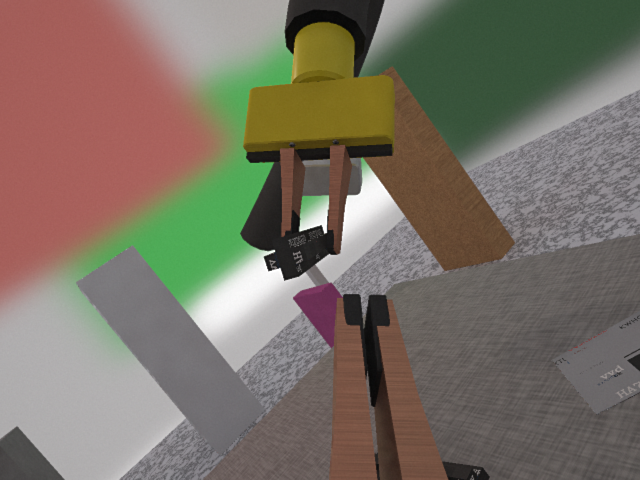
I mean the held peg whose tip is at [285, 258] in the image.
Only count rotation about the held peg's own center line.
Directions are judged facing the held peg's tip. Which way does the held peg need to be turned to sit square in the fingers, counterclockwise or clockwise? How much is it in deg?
Clockwise, 16 degrees
